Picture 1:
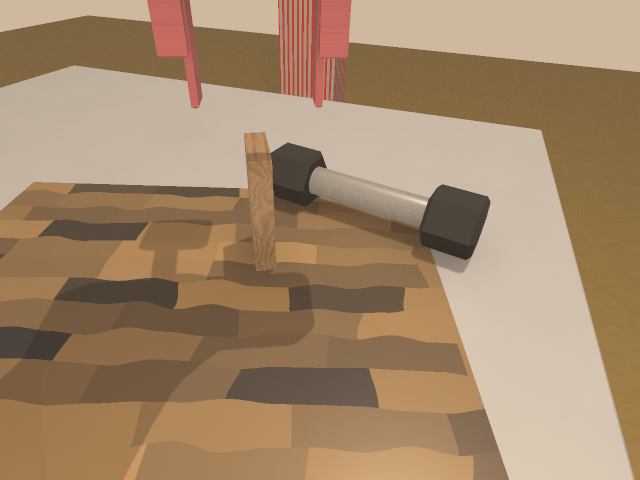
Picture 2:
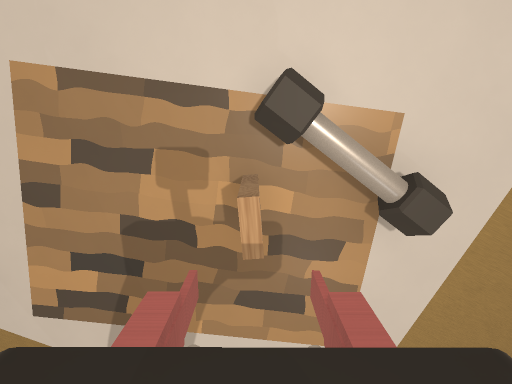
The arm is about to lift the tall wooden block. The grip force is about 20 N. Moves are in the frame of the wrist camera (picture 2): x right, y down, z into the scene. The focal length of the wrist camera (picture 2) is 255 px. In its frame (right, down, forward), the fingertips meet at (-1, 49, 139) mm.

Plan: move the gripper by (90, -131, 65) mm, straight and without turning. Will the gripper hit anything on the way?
Yes

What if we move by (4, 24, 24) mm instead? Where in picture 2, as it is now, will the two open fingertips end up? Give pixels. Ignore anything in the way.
(213, 307) and (309, 307)

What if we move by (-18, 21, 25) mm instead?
(180, 300) and (274, 301)

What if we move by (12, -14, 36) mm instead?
(227, 243) and (316, 244)

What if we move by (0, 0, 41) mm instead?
(211, 262) and (298, 262)

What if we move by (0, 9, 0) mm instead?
(198, 299) and (310, 299)

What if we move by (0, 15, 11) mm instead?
(202, 302) and (306, 302)

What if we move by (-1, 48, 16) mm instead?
(203, 352) and (303, 352)
